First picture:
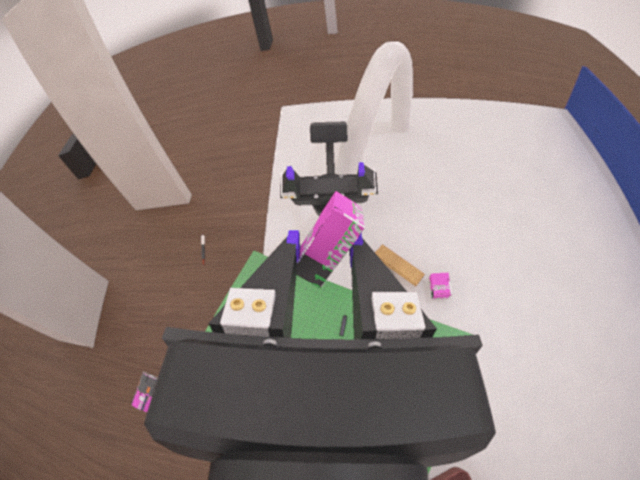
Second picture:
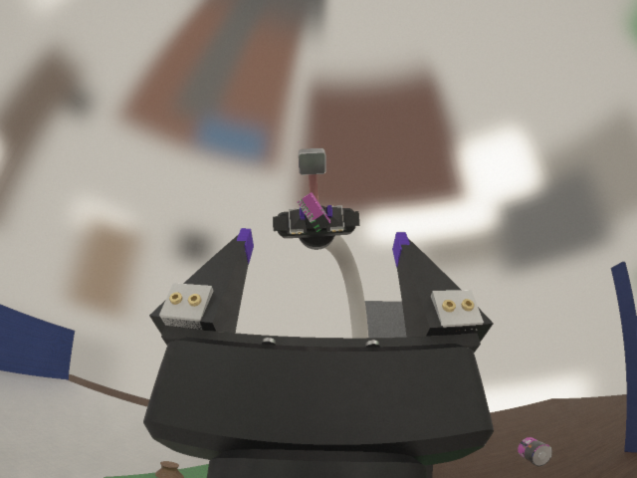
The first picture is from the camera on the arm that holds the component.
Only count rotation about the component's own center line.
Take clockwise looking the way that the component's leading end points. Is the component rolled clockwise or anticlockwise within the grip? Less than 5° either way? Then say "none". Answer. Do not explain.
clockwise

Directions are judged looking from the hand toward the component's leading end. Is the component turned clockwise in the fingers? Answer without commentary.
yes

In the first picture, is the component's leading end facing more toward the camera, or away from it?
away

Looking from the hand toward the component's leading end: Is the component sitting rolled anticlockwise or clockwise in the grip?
clockwise

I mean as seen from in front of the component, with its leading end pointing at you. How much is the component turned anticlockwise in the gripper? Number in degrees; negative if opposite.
30
